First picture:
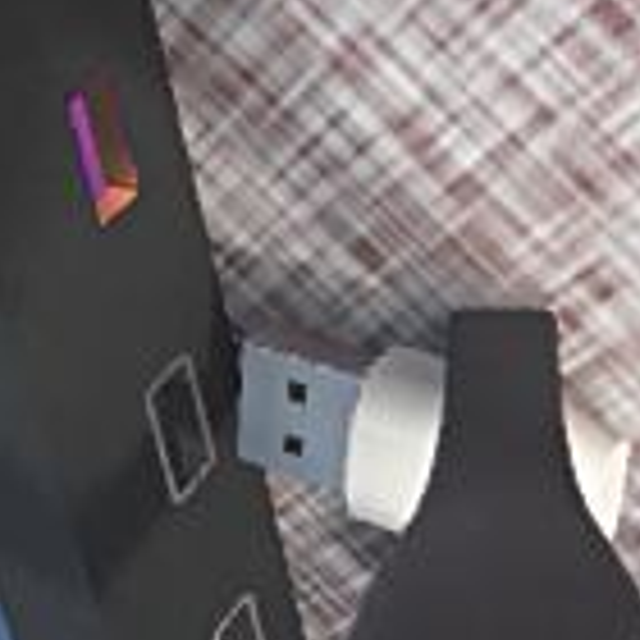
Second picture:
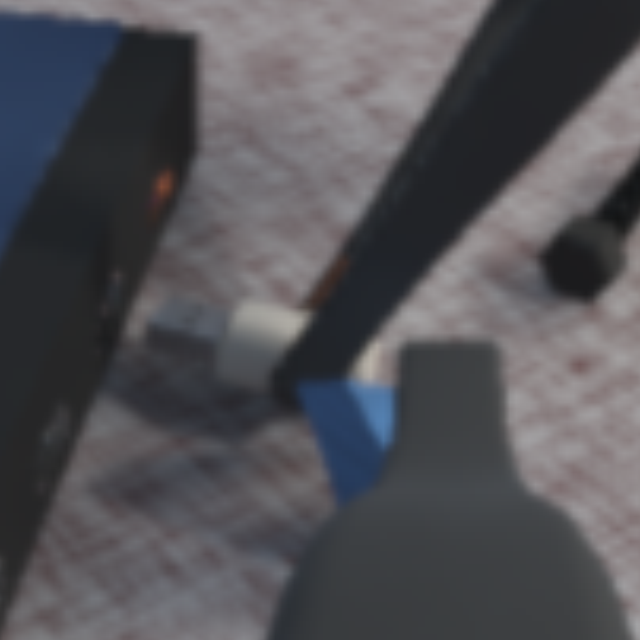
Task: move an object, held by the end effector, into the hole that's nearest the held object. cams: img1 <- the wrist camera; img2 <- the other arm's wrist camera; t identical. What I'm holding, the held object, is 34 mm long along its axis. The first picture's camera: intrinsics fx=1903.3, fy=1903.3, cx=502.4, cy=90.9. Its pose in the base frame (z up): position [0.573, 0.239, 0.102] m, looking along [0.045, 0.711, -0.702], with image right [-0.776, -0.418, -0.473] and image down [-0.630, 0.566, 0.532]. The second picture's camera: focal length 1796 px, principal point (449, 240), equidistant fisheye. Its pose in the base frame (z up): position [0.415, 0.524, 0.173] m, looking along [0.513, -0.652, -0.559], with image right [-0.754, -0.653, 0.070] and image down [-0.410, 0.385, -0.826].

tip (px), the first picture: (251, 388)
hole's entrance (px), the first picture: (180, 428)
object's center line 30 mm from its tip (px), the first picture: (566, 494)
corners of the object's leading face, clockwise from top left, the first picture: (242, 339), (268, 317), (260, 434), (234, 458)
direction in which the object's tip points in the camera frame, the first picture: [-0.91, -0.24, 0.34]
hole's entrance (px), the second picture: (108, 313)
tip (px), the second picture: (156, 320)
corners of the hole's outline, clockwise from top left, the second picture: (118, 275), (119, 302), (98, 351), (97, 324)
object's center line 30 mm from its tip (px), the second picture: (346, 367)
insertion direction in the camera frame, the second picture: [-0.99, -0.11, 0.05]
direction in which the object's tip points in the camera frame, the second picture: [-0.97, -0.23, 0.09]
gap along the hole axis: 6.2 mm
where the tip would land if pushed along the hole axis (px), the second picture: (116, 315)
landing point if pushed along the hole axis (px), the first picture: (194, 370)
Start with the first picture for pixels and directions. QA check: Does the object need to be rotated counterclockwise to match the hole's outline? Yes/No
Yes
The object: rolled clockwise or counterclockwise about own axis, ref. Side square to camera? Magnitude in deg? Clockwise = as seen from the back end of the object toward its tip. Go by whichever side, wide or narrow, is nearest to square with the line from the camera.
counterclockwise, 35°
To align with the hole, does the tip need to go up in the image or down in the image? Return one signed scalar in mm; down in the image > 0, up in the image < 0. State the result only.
5.3
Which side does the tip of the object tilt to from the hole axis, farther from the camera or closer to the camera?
closer
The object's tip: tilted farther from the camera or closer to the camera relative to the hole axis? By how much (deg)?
closer, 7°
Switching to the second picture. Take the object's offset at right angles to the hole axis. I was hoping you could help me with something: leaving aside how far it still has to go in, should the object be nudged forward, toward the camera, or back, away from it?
forward
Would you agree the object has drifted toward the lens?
No
